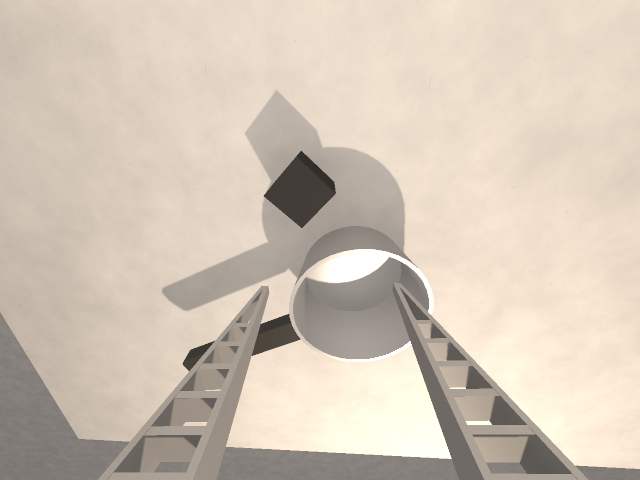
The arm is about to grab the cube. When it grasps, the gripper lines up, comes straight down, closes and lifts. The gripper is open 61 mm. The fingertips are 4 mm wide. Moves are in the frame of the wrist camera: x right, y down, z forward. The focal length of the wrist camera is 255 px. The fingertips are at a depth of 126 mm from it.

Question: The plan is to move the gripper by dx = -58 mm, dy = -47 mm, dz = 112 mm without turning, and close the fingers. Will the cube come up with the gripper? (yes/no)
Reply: no
